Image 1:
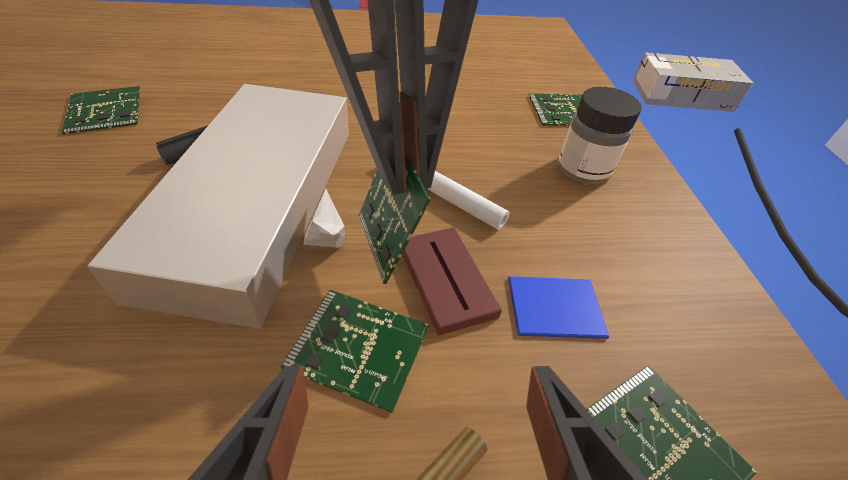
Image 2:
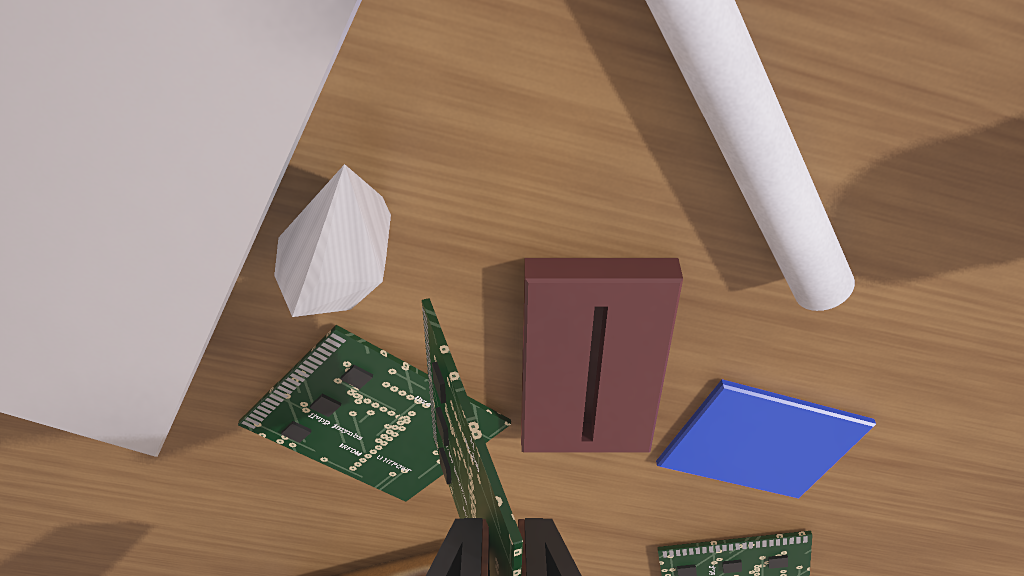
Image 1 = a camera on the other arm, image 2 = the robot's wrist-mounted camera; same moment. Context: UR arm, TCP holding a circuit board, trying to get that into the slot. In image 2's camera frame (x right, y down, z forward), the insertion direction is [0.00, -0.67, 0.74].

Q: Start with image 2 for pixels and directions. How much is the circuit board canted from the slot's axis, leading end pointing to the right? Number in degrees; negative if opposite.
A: -19
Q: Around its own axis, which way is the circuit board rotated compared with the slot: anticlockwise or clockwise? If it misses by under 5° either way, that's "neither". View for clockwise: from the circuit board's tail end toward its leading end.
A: neither
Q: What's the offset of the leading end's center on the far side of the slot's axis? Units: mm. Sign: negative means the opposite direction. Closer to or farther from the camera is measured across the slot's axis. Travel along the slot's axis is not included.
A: -17.6
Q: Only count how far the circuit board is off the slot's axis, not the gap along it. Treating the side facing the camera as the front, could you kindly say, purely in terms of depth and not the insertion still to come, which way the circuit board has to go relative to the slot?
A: Toward the back
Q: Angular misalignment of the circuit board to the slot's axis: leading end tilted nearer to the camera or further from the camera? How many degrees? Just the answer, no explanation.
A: nearer, 3°
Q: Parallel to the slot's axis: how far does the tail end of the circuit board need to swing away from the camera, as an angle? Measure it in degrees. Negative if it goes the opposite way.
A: -3
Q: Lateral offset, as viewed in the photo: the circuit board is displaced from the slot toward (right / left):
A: Left
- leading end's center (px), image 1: [371, 248]
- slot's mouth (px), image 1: [448, 273]
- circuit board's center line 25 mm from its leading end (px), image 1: [388, 211]
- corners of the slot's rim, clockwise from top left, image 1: [429, 242], [434, 241], [469, 309], [464, 310]
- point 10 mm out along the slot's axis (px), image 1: [450, 261]
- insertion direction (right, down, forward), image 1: [-0.06, 0.68, 0.73]
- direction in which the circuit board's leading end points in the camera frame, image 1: [-0.37, 0.68, 0.63]
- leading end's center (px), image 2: [431, 374]
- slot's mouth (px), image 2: [593, 379]
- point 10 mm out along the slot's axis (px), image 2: [597, 412]
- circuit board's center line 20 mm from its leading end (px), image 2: [458, 450]
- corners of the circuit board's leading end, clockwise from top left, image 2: [421, 300], [429, 298], [440, 436], [433, 438]
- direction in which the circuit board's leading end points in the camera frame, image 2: [-0.32, -0.67, 0.67]
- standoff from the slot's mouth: 13.6 mm
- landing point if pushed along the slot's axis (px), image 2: [435, 328]
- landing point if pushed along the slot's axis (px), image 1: [371, 265]
